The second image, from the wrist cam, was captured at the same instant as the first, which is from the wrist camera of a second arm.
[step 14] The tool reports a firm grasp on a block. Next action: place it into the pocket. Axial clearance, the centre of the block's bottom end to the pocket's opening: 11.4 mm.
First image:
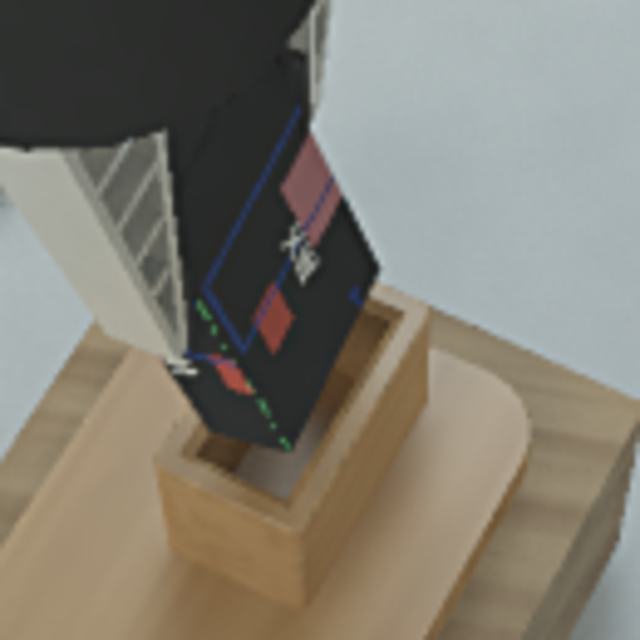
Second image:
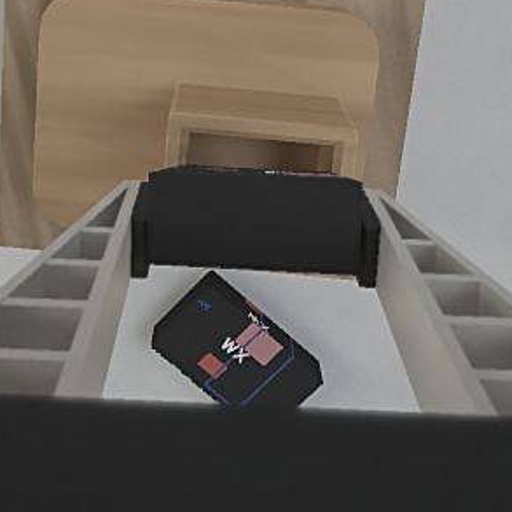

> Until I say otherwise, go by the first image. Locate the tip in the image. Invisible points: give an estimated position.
[298, 353]
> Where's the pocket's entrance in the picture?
[294, 383]
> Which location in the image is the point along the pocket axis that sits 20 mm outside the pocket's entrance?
[289, 306]
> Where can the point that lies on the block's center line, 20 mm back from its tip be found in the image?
[246, 264]
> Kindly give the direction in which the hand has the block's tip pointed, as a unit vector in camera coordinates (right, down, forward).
[0.27, 0.52, 0.81]
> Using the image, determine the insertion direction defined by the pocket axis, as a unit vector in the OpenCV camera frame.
[-0.02, 0.47, 0.88]
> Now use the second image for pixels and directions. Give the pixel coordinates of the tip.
[253, 200]
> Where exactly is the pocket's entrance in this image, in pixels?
[258, 173]
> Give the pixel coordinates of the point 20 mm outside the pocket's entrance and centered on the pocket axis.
[262, 210]
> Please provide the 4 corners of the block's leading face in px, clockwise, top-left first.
[184, 169], [324, 175], [323, 232], [181, 225]
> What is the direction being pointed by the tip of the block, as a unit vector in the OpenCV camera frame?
[0.07, 0.07, 1.00]
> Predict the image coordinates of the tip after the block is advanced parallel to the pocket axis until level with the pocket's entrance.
[251, 180]
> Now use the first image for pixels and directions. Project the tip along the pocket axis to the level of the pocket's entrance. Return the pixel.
[300, 395]
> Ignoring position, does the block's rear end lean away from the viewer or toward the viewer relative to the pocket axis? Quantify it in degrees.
6 degrees away
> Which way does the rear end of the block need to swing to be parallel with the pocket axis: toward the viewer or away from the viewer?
Toward
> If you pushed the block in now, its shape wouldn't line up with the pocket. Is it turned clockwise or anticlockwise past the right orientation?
It's turned anticlockwise past it.
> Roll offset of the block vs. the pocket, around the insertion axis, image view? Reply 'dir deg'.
ccw 3
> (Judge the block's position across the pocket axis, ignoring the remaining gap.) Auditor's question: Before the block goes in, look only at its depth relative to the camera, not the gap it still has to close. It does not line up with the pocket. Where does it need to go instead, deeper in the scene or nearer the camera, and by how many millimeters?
Deeper in the scene, 1.9 mm
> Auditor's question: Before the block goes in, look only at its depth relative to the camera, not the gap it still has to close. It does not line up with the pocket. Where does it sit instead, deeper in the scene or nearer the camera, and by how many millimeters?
Nearer the camera, 1.9 mm
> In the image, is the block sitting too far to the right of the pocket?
Yes
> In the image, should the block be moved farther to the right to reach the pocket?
No
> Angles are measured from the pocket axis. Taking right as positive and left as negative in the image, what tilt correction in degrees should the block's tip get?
-16°
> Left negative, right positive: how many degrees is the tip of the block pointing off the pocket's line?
16°
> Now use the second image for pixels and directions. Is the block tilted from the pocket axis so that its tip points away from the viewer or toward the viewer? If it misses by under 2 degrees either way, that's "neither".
Away
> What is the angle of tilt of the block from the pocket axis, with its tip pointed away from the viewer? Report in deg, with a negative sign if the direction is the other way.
+17
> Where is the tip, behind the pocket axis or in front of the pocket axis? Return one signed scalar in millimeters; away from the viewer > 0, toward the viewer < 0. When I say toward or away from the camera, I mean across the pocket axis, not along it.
+1.3
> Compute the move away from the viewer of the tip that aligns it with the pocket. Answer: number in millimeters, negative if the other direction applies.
-1.3
